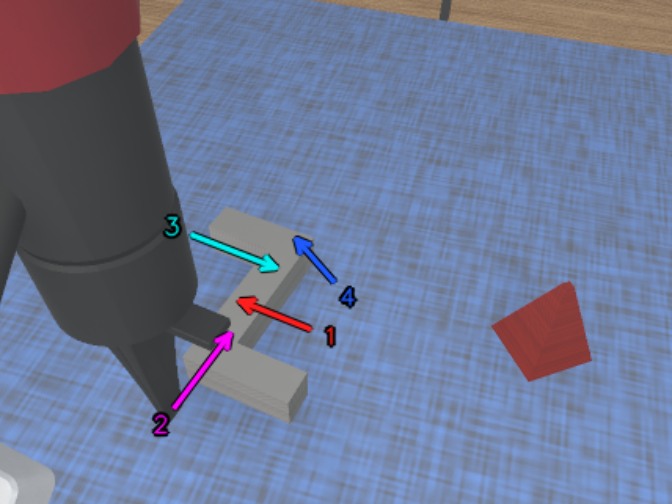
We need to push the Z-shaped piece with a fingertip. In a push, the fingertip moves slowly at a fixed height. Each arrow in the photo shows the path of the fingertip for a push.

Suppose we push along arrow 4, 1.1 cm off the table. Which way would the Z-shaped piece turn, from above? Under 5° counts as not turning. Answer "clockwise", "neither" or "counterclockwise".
counterclockwise
